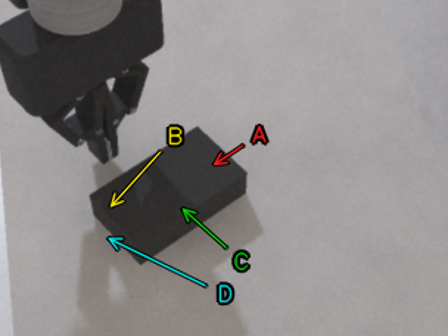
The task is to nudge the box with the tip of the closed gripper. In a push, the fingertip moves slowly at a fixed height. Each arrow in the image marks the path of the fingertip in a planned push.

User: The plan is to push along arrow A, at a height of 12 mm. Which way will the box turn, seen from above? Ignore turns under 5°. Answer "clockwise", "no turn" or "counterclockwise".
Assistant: no turn
